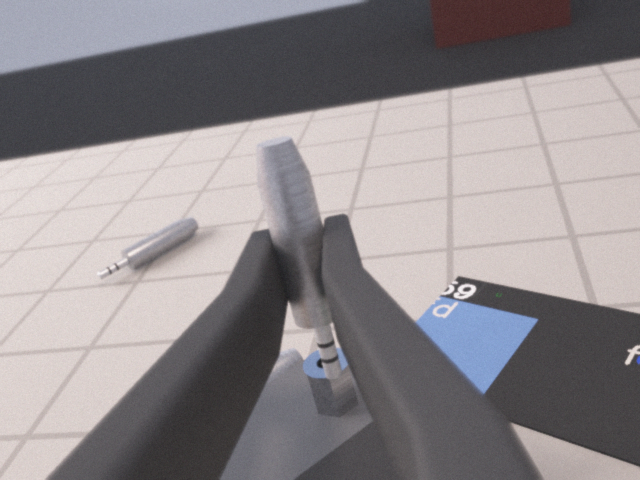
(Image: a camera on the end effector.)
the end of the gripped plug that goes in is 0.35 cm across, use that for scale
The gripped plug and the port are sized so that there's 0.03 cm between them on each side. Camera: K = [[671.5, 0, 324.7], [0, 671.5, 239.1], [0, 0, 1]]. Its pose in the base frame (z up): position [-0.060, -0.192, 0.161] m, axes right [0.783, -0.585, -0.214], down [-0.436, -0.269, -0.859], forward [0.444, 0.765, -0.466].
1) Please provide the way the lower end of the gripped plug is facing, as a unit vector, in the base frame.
[-0.08, -0.12, -0.99]
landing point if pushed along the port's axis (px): [336, 382]
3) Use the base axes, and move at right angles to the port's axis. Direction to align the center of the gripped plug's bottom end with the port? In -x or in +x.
+x
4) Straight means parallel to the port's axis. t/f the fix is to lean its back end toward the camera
true
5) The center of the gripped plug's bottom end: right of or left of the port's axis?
right
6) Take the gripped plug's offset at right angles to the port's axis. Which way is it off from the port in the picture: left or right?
Right
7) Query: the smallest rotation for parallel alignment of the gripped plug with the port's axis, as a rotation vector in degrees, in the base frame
[7, -4, 0]
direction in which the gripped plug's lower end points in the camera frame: [0.22, 0.92, 0.33]
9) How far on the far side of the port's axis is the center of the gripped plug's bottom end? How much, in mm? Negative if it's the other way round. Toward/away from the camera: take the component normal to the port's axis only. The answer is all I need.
-7
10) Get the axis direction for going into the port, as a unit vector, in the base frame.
[0.00, 0.00, -1.00]
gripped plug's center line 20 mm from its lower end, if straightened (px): [312, 295]
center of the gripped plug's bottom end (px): [334, 376]
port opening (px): [325, 362]
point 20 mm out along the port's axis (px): [304, 284]
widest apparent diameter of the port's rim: 19 px
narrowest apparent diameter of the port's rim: 12 px
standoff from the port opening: 2 mm
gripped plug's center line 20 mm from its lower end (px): [311, 288]
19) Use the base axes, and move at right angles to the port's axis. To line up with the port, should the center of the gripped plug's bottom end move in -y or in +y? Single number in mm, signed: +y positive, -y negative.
7
